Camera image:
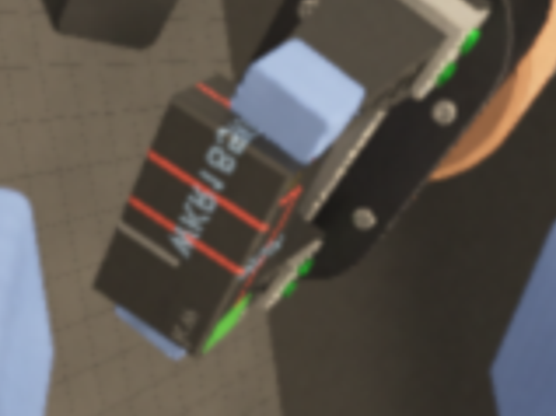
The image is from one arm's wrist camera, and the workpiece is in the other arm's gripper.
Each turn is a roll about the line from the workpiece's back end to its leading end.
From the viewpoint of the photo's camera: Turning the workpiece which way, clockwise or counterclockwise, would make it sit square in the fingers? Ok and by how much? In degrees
clockwise, 6°
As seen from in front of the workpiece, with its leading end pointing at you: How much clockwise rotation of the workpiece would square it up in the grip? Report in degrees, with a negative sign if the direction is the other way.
6
